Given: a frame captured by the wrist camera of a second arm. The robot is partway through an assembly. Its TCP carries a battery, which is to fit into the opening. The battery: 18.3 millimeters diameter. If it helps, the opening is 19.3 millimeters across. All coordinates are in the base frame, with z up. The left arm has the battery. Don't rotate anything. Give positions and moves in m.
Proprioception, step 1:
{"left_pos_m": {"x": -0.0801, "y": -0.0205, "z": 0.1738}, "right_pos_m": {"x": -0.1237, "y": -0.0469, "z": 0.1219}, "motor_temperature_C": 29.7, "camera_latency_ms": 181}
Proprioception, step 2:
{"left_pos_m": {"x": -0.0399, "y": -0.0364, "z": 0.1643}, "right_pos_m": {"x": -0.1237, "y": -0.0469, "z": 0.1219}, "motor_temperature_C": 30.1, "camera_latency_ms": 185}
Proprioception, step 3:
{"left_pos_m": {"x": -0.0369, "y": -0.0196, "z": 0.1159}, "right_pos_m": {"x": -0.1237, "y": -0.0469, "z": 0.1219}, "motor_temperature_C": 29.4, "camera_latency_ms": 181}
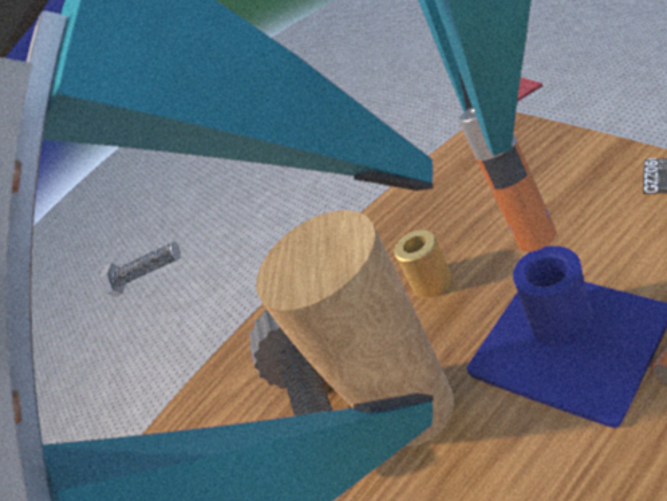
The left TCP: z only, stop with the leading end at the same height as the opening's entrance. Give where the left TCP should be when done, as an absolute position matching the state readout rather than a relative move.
{"x": -0.0369, "y": -0.0196, "z": 0.0962}

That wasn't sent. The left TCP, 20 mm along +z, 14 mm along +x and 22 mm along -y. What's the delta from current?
{"x": 0.0140, "y": -0.0220, "z": 0.0200}

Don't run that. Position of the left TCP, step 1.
{"x": -0.0801, "y": -0.0205, "z": 0.1738}
